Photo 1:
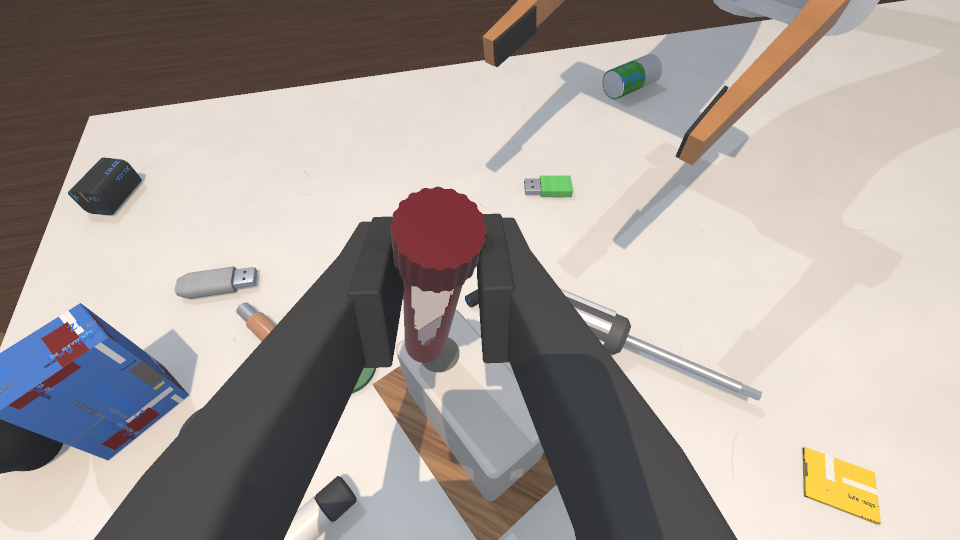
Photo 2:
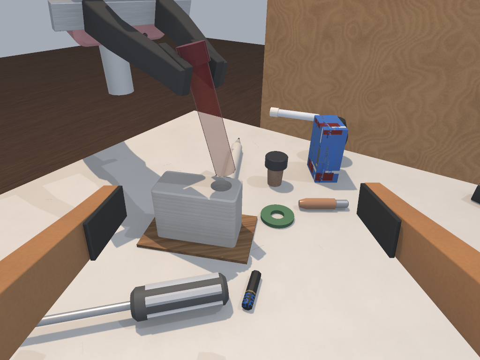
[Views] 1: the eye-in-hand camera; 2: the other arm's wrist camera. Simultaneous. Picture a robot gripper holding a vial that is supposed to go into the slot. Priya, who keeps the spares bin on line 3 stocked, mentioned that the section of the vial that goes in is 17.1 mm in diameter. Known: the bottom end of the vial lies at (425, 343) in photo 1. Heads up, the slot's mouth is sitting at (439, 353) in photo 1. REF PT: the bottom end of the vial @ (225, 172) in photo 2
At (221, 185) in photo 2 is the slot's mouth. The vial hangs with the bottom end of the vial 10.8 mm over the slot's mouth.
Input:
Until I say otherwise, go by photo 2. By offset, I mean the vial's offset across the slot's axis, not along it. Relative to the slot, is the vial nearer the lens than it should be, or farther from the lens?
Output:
Farther

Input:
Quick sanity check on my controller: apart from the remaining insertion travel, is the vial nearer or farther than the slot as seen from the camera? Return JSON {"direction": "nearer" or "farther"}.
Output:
{"direction": "farther"}

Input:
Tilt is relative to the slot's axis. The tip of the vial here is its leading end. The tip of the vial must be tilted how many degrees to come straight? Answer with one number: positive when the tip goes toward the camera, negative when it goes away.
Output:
-5°

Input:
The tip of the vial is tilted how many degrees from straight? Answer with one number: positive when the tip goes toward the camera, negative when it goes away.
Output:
+5°

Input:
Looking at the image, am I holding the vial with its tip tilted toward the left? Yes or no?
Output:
No

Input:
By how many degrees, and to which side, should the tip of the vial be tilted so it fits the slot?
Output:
14° to the left
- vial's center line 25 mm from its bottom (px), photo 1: (427, 326)
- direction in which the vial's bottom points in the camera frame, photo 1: [-0.15, 0.41, 0.90]
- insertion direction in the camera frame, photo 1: [-0.01, 0.60, 0.80]
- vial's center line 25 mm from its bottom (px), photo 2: (218, 144)
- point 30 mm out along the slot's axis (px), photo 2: (220, 153)
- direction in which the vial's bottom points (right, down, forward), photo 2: [0.22, 0.86, 0.46]
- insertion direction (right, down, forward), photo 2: [-0.02, 0.85, 0.53]
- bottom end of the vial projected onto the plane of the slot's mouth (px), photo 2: (225, 183)
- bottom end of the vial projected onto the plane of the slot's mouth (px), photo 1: (427, 354)

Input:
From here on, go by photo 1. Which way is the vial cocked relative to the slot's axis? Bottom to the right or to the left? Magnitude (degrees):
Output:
5° left

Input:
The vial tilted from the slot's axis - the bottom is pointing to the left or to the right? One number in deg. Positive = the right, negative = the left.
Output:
-5
